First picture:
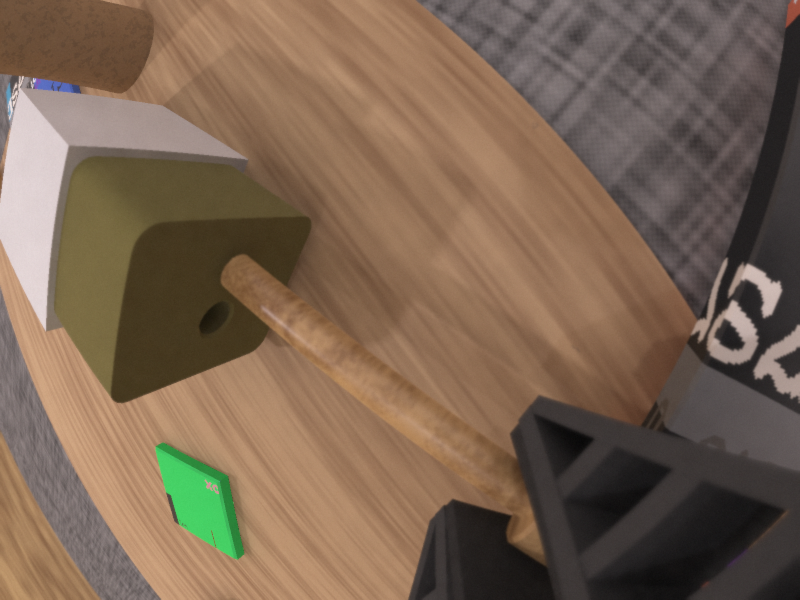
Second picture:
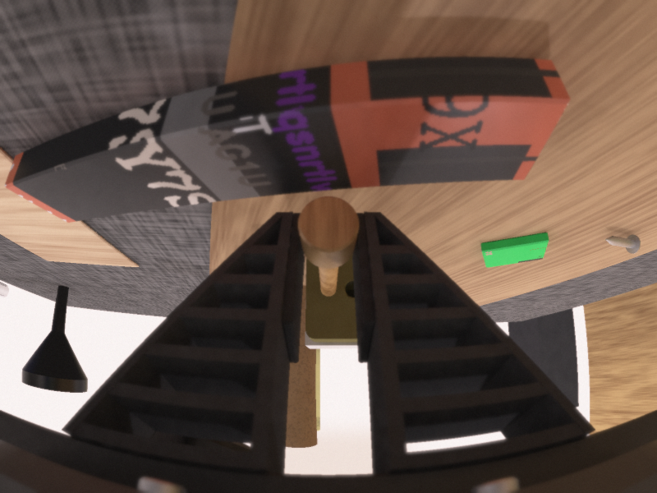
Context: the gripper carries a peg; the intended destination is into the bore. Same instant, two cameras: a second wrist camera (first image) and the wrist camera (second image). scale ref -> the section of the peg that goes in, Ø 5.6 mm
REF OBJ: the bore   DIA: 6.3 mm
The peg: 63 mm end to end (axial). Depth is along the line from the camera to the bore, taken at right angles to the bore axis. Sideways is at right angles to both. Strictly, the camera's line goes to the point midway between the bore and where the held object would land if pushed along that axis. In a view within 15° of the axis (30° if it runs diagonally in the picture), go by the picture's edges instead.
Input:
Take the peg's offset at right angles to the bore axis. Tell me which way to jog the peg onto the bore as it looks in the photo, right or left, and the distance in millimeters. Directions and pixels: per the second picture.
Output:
Right, 9.2 millimeters
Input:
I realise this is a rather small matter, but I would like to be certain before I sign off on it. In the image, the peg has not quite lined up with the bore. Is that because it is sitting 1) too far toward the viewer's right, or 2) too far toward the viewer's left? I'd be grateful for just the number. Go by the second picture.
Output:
2
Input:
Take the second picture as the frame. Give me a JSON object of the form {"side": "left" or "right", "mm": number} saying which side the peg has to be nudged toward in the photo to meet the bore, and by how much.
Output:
{"side": "right", "mm": 9.2}
